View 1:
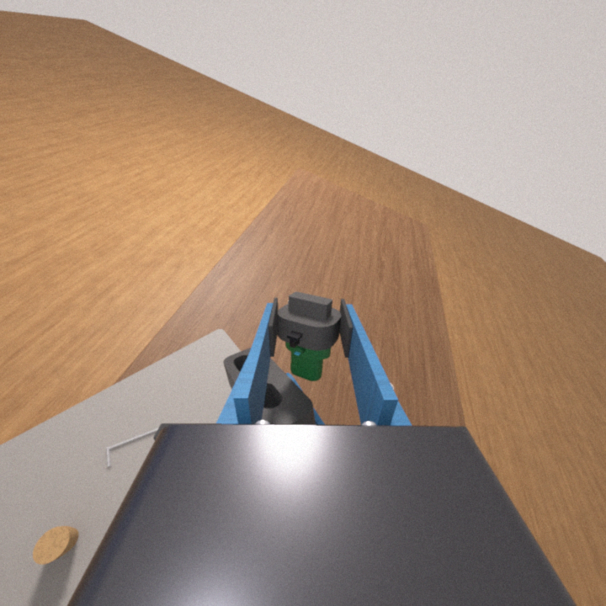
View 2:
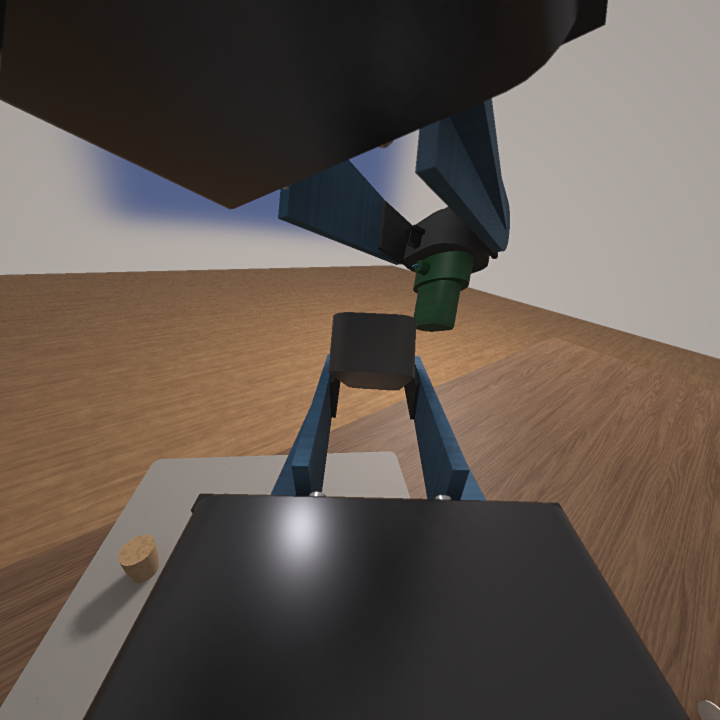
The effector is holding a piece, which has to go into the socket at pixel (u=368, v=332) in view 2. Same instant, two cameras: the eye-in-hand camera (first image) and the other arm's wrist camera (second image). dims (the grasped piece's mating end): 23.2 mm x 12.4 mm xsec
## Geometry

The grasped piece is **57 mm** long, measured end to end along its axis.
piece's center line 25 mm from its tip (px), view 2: (440, 276)

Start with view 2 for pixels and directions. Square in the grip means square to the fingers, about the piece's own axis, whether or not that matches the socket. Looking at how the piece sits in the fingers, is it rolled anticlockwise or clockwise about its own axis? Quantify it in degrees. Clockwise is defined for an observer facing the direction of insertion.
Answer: clockwise, 27 deg
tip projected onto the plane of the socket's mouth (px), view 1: (306, 377)
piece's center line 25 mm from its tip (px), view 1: (307, 342)

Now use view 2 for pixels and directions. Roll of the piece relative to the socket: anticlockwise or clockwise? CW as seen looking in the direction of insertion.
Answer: anticlockwise
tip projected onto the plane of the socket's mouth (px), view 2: (431, 335)

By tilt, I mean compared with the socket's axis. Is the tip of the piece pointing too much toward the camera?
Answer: No

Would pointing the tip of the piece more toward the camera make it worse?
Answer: No
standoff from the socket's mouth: 3.4 mm
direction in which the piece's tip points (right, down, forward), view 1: [-0.05, 0.92, 0.38]
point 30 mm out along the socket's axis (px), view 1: (259, 356)
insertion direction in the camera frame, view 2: [-0.07, 0.98, -0.16]
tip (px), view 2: (431, 327)
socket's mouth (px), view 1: (267, 395)

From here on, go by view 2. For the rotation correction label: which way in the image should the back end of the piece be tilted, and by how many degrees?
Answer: Left, 8°

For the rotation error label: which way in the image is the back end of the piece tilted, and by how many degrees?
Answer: Right, 8°
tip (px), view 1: (305, 373)
